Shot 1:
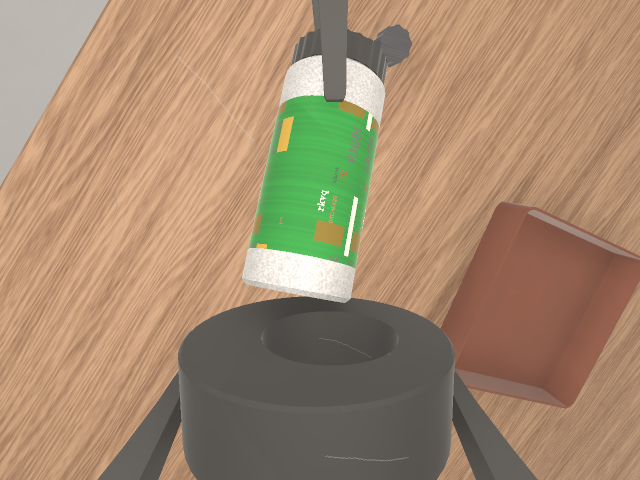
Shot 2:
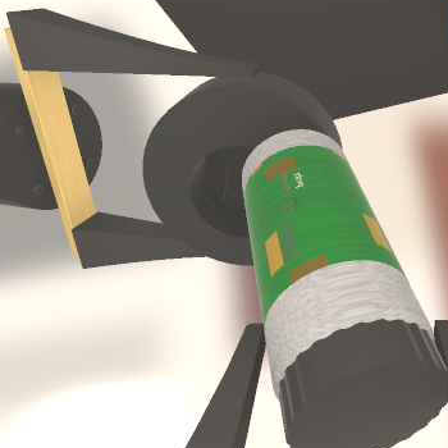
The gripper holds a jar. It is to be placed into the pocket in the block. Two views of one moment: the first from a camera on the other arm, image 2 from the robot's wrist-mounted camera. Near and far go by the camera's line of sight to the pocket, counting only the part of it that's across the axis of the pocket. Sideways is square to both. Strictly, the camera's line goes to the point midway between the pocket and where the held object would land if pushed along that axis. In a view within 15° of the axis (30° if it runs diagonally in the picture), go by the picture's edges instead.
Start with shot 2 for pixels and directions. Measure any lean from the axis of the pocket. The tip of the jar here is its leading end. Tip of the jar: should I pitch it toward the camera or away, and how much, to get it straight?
Away, 5°

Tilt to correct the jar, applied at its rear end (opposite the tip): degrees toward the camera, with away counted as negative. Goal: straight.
5°

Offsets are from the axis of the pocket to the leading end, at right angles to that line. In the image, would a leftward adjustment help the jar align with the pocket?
Yes

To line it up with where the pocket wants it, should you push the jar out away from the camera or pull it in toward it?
Push out

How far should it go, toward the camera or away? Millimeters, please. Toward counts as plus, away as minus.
-23 mm

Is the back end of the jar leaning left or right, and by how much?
Right, 18°

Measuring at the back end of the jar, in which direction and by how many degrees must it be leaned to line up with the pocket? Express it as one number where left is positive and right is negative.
+18°

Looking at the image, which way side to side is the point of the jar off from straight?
Left
